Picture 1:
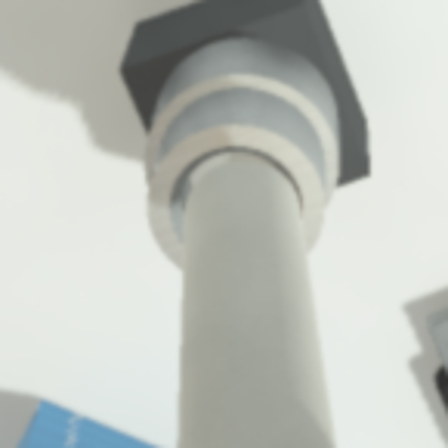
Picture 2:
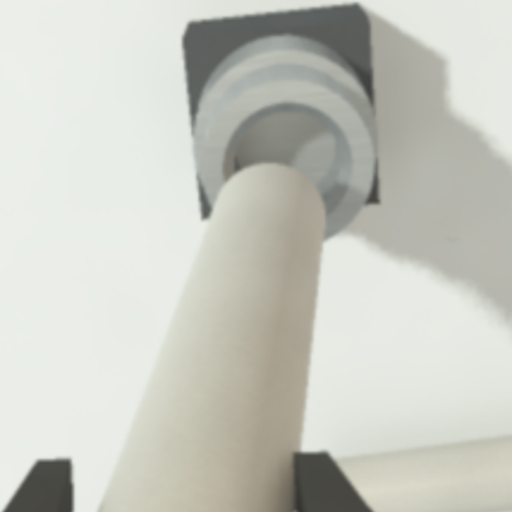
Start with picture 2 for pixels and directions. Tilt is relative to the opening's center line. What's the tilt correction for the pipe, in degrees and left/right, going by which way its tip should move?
5° left
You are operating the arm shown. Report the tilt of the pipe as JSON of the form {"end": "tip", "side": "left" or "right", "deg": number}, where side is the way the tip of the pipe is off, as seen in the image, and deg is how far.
{"end": "tip", "side": "right", "deg": 5}
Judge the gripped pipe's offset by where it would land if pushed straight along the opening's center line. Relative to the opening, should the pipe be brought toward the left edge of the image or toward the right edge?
It should be brought toward the right edge.
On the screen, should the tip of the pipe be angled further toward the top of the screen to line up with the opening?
No
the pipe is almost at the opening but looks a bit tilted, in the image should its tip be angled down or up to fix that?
its tip should be angled down.
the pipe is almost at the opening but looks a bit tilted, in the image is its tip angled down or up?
its tip is angled up.
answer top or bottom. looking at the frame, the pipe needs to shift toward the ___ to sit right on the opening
top
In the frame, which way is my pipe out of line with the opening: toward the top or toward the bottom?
bottom
